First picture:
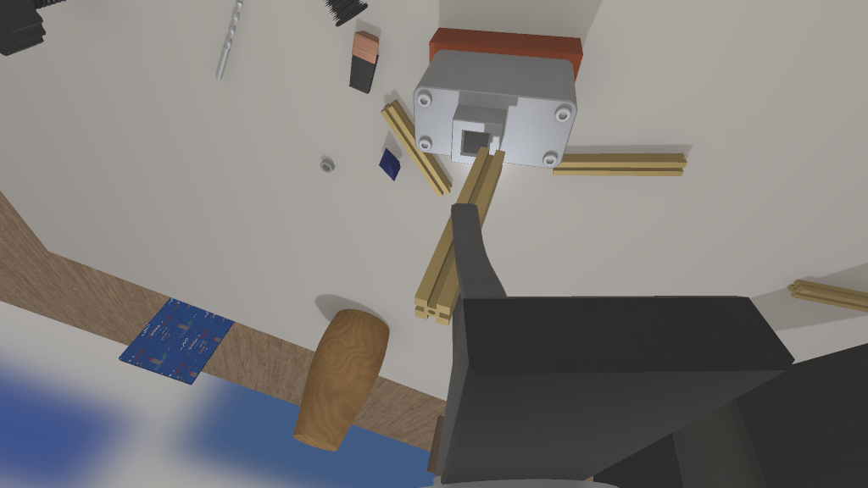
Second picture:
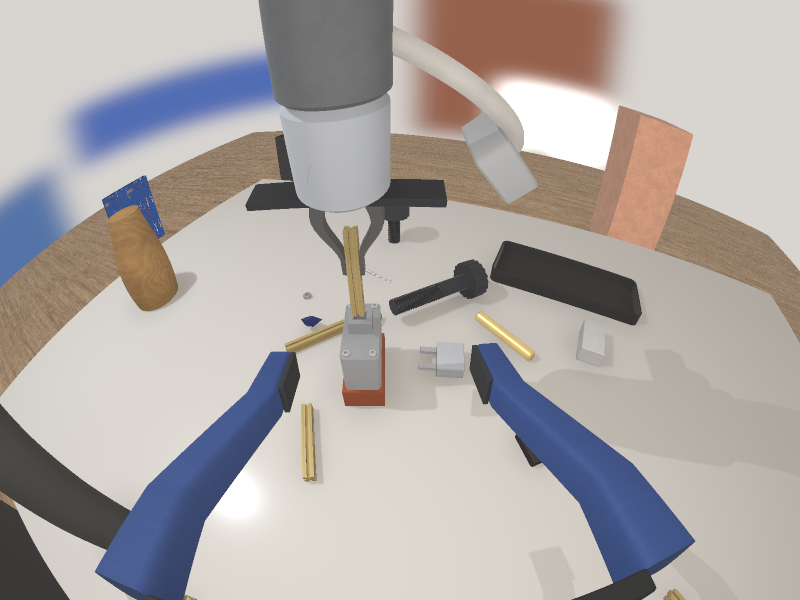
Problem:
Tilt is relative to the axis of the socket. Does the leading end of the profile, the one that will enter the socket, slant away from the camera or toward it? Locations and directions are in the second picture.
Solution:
toward
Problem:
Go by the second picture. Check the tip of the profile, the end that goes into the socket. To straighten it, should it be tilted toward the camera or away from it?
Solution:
Away from it
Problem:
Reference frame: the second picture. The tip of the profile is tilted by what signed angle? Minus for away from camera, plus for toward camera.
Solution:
+6°
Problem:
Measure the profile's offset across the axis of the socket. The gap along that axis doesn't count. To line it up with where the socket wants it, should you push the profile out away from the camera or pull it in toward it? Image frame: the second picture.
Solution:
Push out
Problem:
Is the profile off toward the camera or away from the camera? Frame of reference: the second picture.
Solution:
toward the camera
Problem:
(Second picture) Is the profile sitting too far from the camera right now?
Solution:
No
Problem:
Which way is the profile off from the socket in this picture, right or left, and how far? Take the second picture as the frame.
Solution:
Left, 1 mm
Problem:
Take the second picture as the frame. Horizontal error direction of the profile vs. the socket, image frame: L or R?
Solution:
L
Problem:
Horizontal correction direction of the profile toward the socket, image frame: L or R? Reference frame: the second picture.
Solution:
R
